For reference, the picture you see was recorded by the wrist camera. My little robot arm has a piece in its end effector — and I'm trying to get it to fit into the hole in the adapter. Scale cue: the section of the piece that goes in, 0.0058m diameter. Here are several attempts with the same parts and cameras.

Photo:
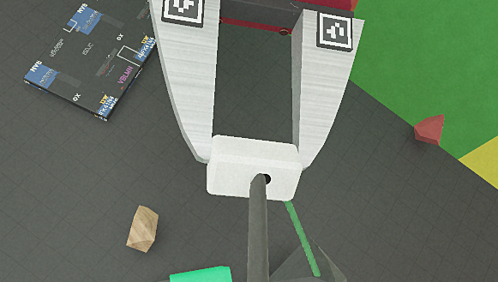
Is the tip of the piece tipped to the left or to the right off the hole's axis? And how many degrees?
Right, 5 degrees
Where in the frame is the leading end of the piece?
[257, 179]
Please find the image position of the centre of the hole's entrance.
[263, 179]
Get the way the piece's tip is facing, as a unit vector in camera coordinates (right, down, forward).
[-0.02, -0.58, 0.82]

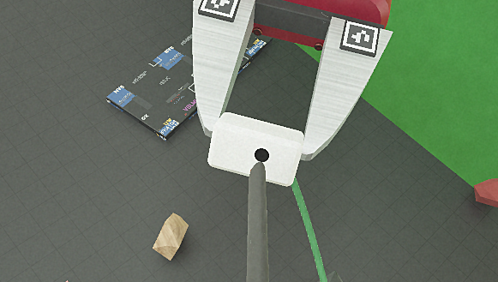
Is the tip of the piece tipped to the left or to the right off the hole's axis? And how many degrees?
Left, 12 degrees
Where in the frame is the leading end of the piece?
[256, 166]
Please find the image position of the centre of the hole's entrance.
[261, 155]
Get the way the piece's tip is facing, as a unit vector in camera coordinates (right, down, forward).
[-0.02, -0.64, 0.77]

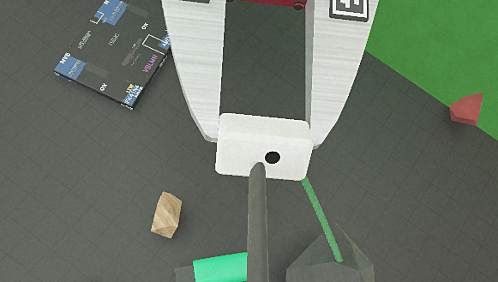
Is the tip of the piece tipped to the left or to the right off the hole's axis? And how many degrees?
Right, 2 degrees
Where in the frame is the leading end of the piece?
[256, 166]
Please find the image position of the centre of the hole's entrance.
[272, 157]
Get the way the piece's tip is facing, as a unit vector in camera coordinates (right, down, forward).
[-0.02, -0.64, 0.77]

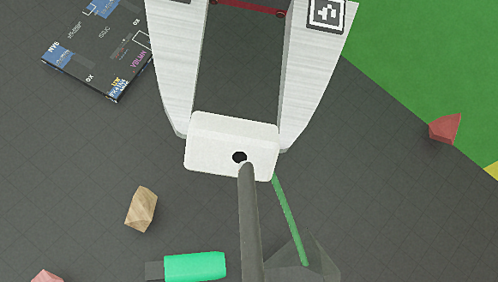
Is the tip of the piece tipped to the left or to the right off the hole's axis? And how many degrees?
Left, 4 degrees
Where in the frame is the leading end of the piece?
[244, 166]
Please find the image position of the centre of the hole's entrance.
[239, 157]
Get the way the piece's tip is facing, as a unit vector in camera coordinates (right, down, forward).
[-0.08, -0.64, 0.76]

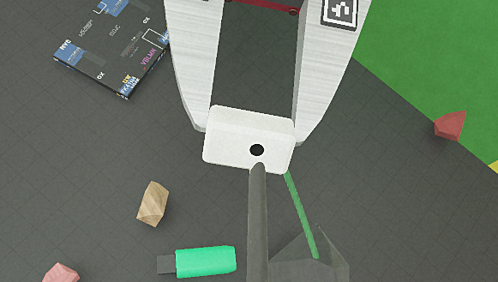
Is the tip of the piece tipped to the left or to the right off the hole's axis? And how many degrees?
0 degrees
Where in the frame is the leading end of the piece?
[256, 166]
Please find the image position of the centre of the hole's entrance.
[256, 150]
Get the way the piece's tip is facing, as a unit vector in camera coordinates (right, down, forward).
[-0.02, -0.64, 0.77]

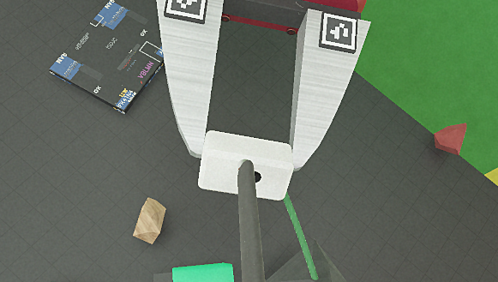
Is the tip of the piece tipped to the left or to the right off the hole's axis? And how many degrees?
Left, 4 degrees
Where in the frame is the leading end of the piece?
[244, 164]
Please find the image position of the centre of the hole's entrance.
[253, 177]
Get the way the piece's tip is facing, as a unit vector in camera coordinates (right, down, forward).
[-0.08, -0.65, 0.76]

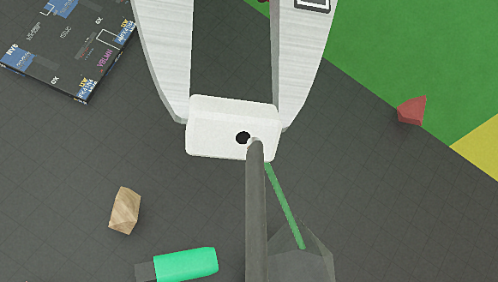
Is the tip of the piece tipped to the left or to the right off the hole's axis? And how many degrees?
Right, 8 degrees
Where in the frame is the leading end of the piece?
[254, 142]
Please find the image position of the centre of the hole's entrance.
[243, 137]
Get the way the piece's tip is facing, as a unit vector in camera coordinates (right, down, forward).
[-0.03, -0.76, 0.65]

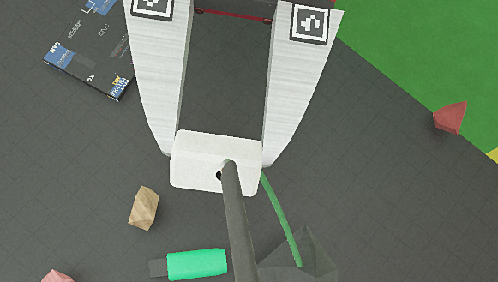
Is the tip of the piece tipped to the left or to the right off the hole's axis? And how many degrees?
Left, 10 degrees
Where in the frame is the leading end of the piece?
[227, 165]
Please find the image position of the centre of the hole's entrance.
[222, 175]
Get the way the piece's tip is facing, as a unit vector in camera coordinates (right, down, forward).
[-0.17, -0.65, 0.74]
